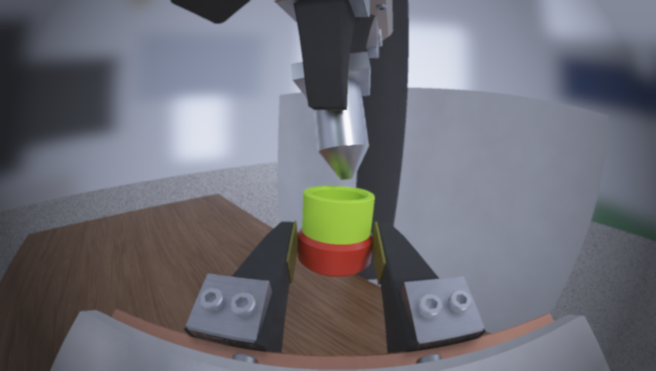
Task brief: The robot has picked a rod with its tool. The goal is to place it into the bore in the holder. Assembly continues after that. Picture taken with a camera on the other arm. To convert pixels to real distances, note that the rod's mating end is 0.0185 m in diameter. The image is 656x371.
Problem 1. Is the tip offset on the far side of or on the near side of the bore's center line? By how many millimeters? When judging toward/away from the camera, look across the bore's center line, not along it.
Far side, 2 mm
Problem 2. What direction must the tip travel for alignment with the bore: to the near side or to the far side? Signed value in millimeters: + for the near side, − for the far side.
2
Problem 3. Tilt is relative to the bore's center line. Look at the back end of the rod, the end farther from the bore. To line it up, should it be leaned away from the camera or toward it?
Toward it
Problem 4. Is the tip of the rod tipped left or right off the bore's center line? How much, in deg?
Right, 11°
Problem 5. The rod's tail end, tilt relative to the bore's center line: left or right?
Left
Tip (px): (346, 179)
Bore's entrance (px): (339, 192)
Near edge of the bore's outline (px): (338, 198)
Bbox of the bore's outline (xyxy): [312, 186, 365, 199]
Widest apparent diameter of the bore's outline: 53 px
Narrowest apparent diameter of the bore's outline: 12 px
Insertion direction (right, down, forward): [-0.06, 0.98, 0.19]
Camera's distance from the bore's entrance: 8.6 cm
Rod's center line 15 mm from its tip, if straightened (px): (349, 137)
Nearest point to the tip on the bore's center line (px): (339, 179)
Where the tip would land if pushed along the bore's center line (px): (346, 191)
